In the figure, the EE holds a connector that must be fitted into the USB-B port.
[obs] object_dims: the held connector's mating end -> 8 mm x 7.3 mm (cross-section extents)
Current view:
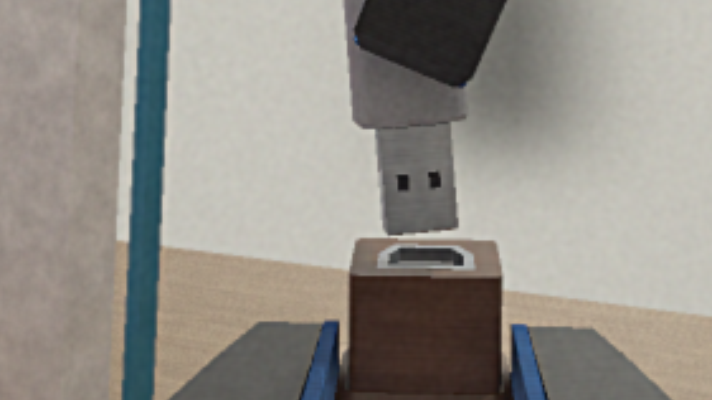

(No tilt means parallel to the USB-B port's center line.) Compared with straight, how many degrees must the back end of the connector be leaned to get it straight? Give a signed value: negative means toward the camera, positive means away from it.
-5°
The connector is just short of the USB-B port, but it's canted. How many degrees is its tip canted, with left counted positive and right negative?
-5°
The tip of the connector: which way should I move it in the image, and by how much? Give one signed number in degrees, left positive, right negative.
5°
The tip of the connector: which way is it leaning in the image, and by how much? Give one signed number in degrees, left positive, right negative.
-5°
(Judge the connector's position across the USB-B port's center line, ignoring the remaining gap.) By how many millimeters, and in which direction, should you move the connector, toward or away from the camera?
4 mm away from the camera
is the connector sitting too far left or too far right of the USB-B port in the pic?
too far left
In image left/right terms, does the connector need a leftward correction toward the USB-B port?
No
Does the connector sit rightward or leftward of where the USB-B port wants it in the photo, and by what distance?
Leftward, 1 mm
